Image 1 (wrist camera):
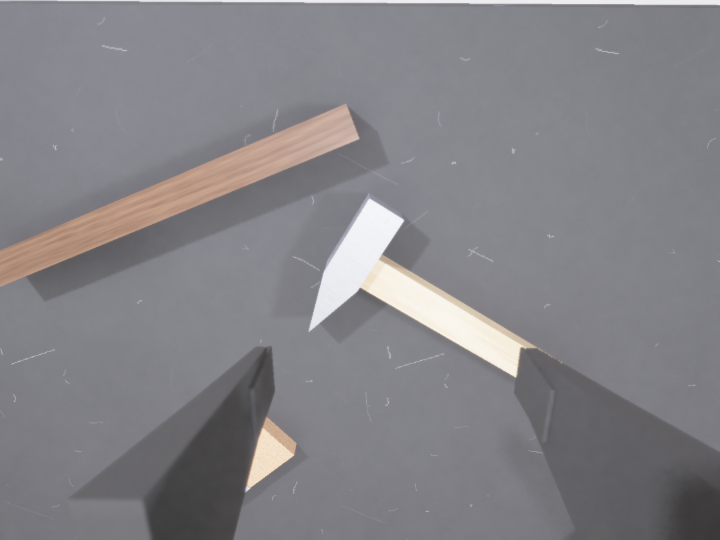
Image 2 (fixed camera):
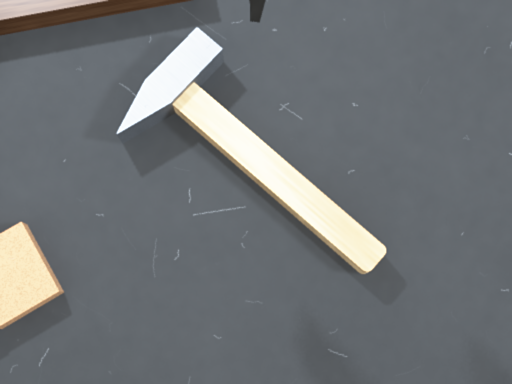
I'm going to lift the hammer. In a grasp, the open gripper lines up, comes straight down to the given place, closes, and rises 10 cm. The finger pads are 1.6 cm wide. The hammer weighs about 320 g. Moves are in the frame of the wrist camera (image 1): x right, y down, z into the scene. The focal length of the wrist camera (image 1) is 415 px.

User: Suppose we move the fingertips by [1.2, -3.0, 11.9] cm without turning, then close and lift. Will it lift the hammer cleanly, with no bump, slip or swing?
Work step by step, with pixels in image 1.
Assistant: Open fingertips: [334, 271] and [460, 272]
Their height above the table: 1.6 cm
Way in: a finger hits the hammer at [331, 287].
Answer: No.

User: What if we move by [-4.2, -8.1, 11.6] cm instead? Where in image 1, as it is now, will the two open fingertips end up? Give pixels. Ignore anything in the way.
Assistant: [242, 185] and [370, 185]

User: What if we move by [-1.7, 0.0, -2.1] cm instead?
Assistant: [191, 388] and [481, 389]
